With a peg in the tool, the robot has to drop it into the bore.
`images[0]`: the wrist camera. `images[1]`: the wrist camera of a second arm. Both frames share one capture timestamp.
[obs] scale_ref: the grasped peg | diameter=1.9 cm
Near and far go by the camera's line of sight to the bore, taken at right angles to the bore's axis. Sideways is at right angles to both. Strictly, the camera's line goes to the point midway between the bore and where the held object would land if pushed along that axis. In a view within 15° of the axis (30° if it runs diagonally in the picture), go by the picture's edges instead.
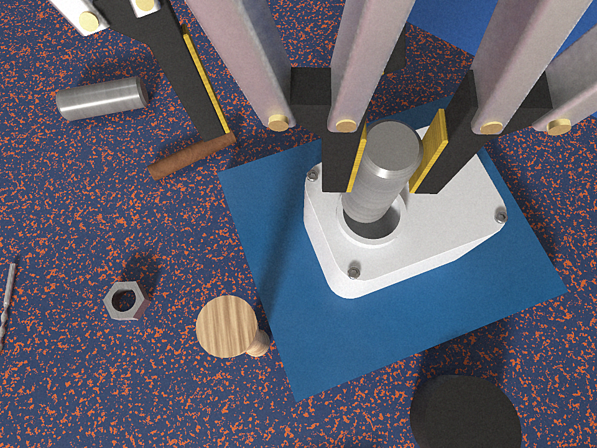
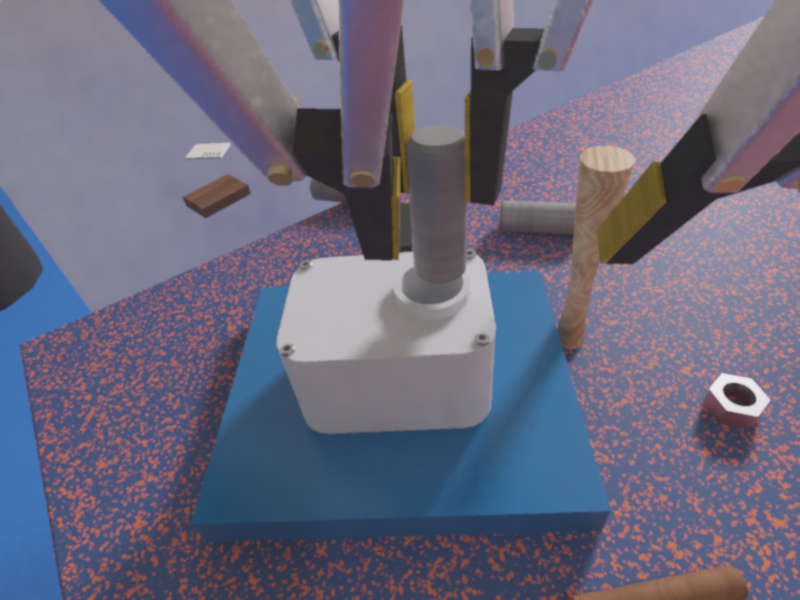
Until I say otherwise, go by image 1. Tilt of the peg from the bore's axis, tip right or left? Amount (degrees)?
2° left

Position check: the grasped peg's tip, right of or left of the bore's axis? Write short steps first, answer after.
Tip at (364, 201), bore at (371, 211)
Gap along the axis ≈ 7.9 mm
Pushed straight in, it lands at (361, 208)
Its miss has a component of 10.5 px left
Scale that way ≈ 2.39 px/mm
Offset = 10.5 / 2.39 = 4.4 mm
Answer: Left

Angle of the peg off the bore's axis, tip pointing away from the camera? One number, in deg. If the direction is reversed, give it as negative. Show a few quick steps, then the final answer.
If it were straight, the peg would be seen about 24° from end-on
It's seen about 20° from end-on
Its rear end leans 24 - 20 = 4° closer to the camera, so its tip points farther from the camera
Answer: 4

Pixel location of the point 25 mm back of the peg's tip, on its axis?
(375, 179)

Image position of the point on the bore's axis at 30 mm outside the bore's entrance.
(385, 181)

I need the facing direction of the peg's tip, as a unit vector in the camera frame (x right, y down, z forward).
[0.00, 0.26, 0.97]

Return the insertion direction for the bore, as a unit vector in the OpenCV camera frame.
[0.00, 0.32, 0.95]

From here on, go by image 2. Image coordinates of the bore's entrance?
(431, 282)

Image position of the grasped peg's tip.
(440, 270)

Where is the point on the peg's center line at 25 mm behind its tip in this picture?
(438, 211)

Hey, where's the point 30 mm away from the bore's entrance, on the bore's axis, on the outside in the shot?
(427, 216)

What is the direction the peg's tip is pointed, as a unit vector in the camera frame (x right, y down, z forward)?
[0.07, 0.76, 0.64]

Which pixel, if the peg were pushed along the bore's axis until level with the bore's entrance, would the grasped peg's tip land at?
(440, 286)
